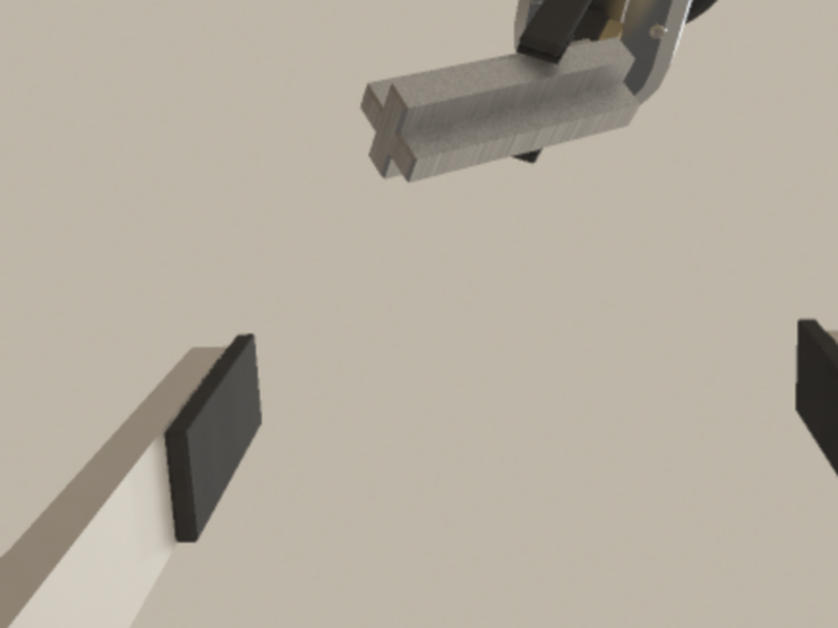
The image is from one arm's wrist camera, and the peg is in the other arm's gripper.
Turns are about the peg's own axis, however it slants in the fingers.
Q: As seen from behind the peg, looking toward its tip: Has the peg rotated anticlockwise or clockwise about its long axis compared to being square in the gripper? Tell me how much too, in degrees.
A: Anticlockwise, 14°
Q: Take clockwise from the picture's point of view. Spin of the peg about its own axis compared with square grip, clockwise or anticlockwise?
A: Clockwise
